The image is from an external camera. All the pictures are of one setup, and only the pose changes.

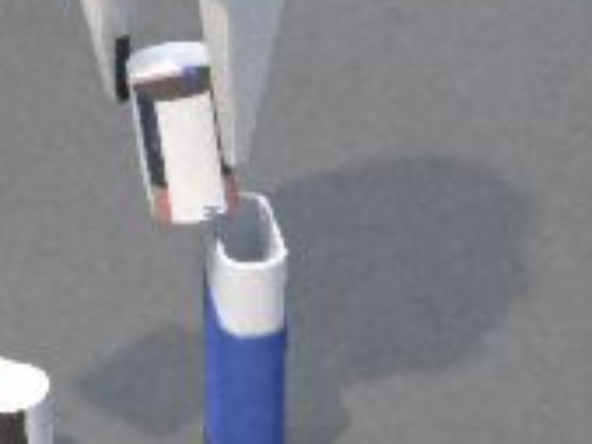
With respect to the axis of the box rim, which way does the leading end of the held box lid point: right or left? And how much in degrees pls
right, 7°
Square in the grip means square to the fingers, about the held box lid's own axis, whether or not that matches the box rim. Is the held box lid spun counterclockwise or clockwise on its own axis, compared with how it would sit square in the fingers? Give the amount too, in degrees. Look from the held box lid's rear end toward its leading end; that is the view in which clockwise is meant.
clockwise, 32°
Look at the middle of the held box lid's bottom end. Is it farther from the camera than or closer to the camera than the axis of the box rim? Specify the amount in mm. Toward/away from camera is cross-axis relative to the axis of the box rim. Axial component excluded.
farther, 10.3 mm
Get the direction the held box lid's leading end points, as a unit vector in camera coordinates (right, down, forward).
[0.17, 0.83, 0.53]
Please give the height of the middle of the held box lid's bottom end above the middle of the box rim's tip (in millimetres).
6.0 mm

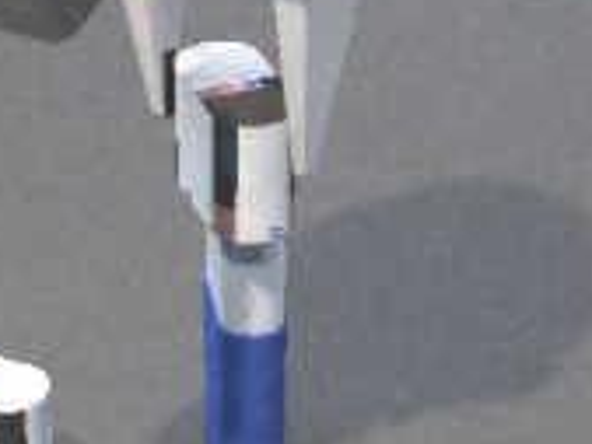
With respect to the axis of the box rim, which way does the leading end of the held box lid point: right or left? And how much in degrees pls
0°
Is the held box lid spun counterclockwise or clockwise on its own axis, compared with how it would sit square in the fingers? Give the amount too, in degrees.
clockwise, 27°
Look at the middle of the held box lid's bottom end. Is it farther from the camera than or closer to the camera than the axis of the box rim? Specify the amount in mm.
closer, 4.7 mm
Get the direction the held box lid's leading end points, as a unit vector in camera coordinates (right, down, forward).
[0.04, 0.74, 0.67]
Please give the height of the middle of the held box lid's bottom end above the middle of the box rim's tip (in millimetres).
12.1 mm

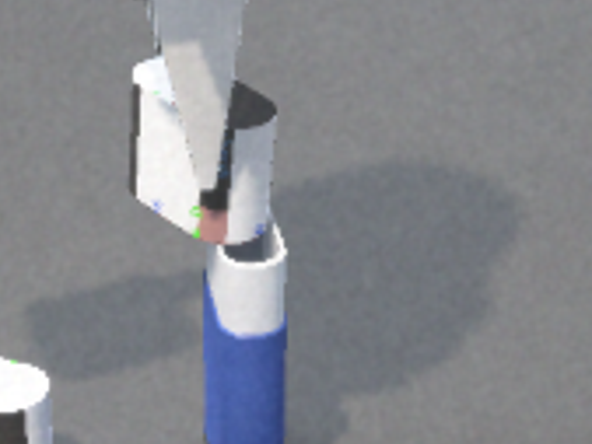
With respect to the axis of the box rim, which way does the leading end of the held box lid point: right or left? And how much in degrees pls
left, 4°
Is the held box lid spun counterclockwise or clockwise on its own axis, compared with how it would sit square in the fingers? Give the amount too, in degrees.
counterclockwise, 31°
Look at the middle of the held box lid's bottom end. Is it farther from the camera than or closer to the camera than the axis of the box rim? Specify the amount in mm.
farther, 10.5 mm
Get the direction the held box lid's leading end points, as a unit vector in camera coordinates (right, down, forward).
[-0.02, 0.76, 0.65]
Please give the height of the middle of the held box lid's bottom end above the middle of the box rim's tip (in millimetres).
1.3 mm
